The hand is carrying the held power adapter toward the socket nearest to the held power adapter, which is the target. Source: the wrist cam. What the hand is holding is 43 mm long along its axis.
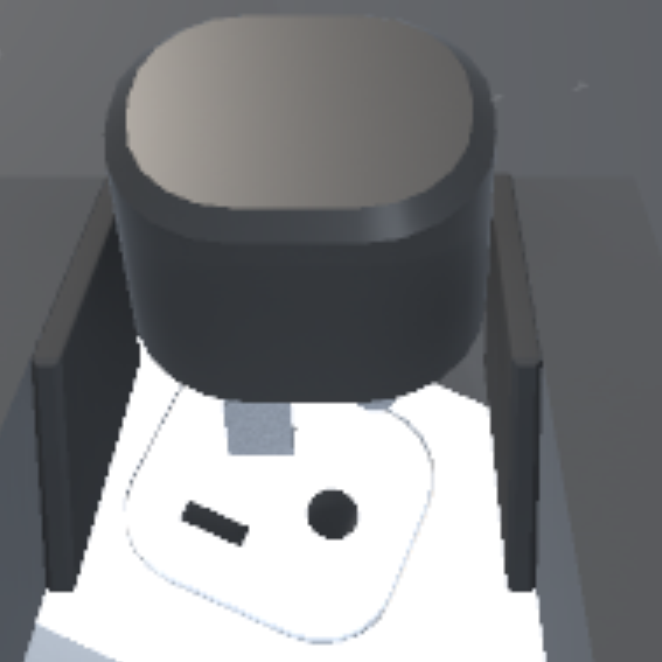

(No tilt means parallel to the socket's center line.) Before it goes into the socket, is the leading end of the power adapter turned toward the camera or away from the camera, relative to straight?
toward
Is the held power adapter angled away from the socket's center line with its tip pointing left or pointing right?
Right
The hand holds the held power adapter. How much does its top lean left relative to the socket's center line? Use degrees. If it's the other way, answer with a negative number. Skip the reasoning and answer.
11
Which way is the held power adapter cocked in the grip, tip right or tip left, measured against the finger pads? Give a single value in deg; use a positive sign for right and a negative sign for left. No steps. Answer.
0
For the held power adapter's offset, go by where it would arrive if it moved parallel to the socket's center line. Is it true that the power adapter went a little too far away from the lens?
Yes
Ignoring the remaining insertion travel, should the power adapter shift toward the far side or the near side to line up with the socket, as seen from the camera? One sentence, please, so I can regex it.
It should shift toward the near side.
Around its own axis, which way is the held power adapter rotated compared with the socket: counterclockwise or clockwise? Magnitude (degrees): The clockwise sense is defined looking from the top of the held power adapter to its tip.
Counterclockwise, 21°
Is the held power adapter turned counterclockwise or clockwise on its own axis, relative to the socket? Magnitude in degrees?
Counterclockwise, 21°
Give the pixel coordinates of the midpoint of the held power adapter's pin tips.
(316, 393)
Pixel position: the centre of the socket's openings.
(283, 491)
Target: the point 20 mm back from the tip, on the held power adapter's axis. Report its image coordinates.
(309, 275)
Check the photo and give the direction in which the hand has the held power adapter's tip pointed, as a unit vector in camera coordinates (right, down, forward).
[0.00, 0.68, 0.73]
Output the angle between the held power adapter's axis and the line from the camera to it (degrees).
32°
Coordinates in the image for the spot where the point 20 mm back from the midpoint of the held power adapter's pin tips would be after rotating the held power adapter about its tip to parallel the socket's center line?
(346, 299)
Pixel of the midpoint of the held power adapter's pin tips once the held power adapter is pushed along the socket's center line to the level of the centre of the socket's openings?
(290, 475)
